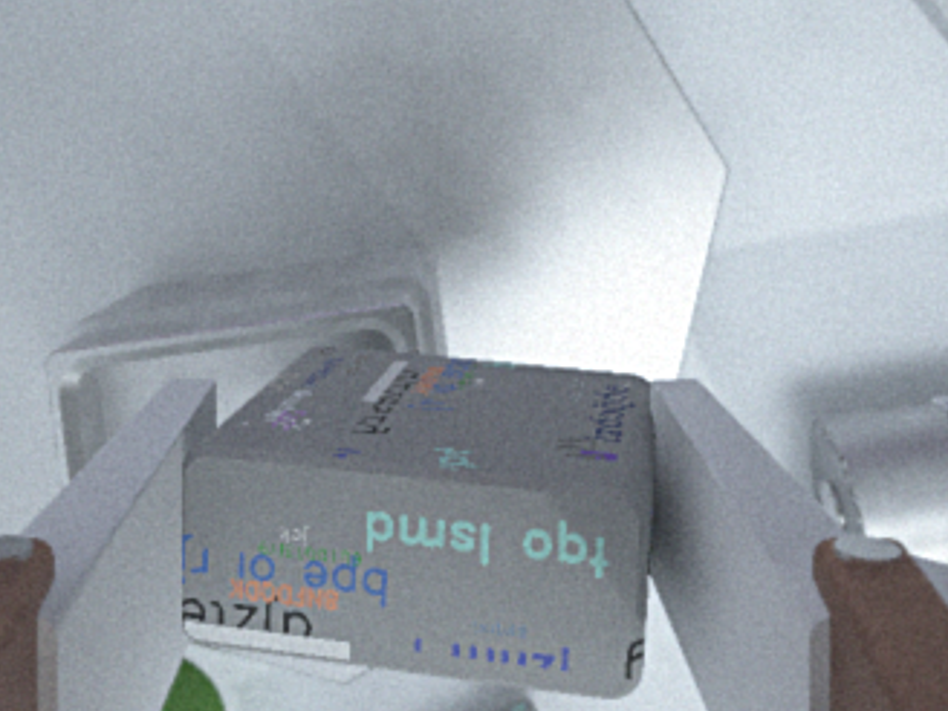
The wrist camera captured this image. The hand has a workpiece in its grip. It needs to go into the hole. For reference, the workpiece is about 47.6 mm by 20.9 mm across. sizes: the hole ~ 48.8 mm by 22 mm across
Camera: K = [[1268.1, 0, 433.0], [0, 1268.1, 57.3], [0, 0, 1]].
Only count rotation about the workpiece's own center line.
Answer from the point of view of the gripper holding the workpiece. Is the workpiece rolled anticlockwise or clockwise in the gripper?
clockwise
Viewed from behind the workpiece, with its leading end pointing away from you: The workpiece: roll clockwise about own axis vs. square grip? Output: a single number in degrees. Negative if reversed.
+1.9
